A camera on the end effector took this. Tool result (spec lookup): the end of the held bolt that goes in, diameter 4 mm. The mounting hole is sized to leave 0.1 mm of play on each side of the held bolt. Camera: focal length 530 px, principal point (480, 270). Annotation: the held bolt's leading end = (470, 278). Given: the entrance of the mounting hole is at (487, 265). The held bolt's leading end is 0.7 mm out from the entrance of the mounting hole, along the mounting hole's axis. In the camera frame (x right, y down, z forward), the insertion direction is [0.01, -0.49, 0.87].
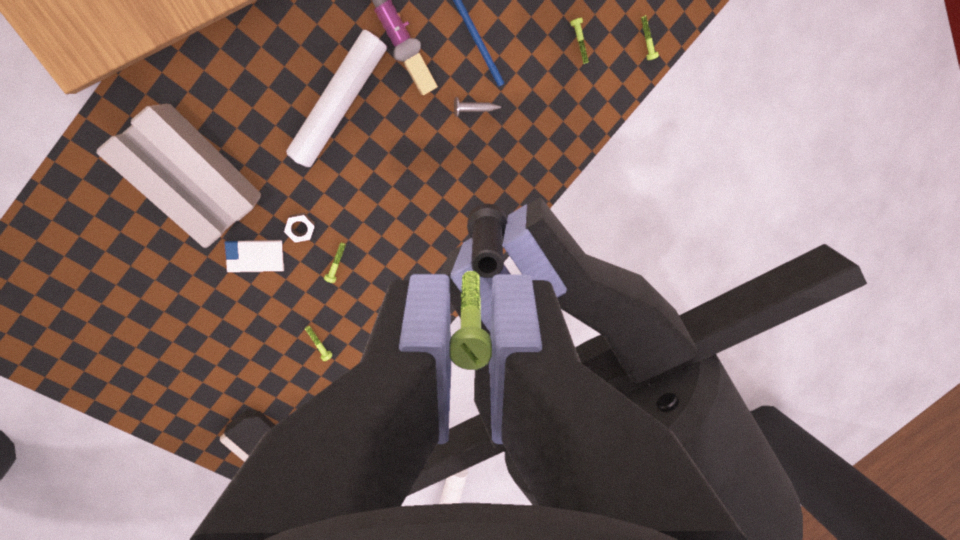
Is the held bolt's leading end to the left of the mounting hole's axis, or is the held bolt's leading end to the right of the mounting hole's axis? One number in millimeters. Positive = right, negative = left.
-4
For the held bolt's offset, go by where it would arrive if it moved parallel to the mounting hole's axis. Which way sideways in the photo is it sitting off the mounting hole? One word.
left
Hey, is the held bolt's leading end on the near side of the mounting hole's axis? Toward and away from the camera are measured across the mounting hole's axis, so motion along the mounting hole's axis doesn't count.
no
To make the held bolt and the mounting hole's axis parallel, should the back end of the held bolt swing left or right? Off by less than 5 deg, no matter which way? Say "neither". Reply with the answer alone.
neither
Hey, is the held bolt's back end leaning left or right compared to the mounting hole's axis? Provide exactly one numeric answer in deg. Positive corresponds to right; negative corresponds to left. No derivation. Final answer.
1
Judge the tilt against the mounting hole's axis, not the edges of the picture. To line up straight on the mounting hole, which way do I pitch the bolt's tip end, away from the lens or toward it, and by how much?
Toward the lens, 2°
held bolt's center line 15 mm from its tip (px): (470, 315)
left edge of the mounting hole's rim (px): (477, 264)
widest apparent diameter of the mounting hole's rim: 19 px
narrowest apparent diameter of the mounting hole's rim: 17 px
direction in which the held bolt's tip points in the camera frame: [-0.01, -0.46, 0.89]
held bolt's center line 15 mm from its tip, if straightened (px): (468, 317)
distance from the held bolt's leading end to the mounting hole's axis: 5 mm
